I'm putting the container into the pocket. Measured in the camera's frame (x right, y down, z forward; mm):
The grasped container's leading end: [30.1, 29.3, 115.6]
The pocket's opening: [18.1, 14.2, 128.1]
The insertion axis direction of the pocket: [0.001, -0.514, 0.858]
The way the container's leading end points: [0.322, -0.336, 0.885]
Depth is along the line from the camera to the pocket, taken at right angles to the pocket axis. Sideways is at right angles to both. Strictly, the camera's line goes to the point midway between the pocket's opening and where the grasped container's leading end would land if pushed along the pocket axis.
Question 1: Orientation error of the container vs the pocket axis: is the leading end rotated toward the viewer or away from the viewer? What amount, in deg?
15° away
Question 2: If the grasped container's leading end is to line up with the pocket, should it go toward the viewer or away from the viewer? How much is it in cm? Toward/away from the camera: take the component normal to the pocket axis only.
0.96 cm toward
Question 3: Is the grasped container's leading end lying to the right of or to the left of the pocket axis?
right
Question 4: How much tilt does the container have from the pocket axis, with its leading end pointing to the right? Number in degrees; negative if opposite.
+15
